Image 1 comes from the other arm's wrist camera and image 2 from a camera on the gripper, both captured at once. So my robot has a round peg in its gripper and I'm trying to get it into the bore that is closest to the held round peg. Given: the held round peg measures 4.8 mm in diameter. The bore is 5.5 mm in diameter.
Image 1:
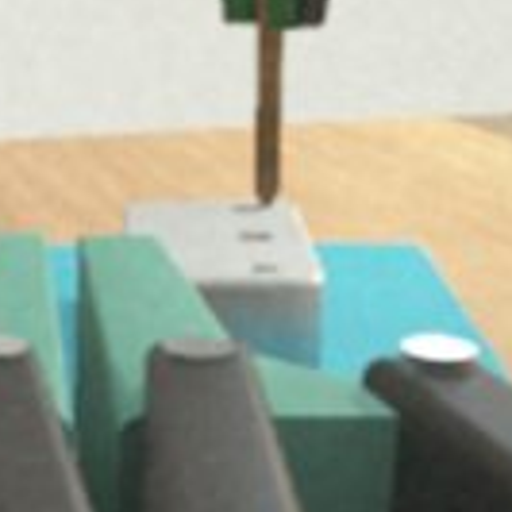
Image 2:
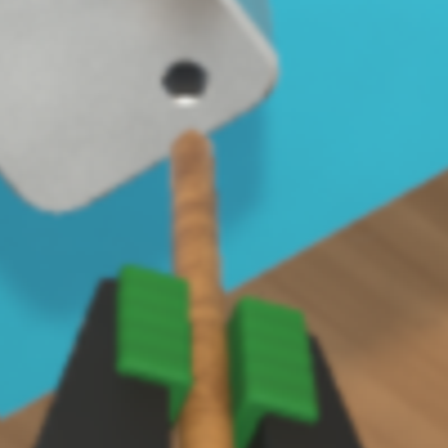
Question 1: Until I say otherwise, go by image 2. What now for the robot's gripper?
It's lined up and straight, so guide it straight in.
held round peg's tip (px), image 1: x=266, y=206
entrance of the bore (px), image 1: x=262, y=268
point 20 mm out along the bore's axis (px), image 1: x=265, y=158
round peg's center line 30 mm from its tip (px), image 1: x=270, y=34
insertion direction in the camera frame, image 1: [0.03, 0.95, 0.32]
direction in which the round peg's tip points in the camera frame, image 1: [0.03, 0.95, 0.31]
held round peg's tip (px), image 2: x=191, y=136
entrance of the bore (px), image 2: x=185, y=81
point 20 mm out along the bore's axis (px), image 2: x=190, y=180
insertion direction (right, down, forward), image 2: [-0.05, -0.41, 0.91]
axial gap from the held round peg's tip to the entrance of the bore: 11.5 mm
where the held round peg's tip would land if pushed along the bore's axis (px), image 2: x=188, y=82
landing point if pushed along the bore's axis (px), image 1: x=264, y=268
